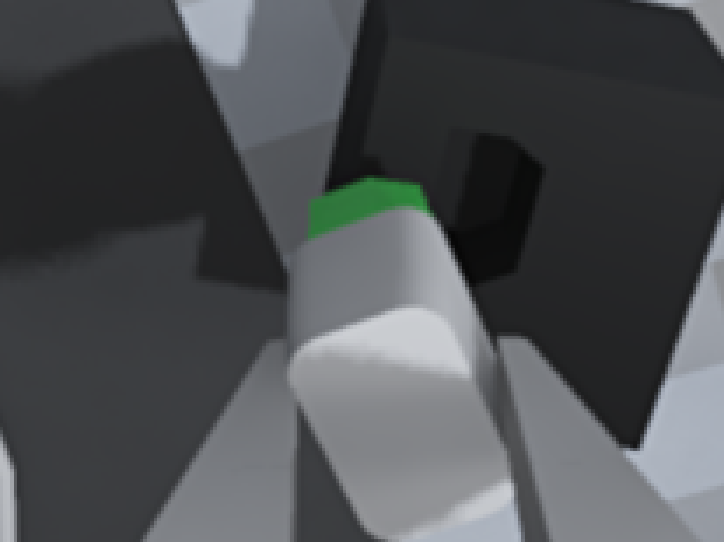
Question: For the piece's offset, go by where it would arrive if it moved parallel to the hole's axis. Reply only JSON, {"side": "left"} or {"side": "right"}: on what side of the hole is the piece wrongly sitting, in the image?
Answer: {"side": "left"}

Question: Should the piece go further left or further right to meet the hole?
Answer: right

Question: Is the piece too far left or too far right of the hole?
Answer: left

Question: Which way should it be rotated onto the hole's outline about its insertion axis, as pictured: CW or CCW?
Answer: CW

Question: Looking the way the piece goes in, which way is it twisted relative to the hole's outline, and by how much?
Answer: Counterclockwise, 34.2°
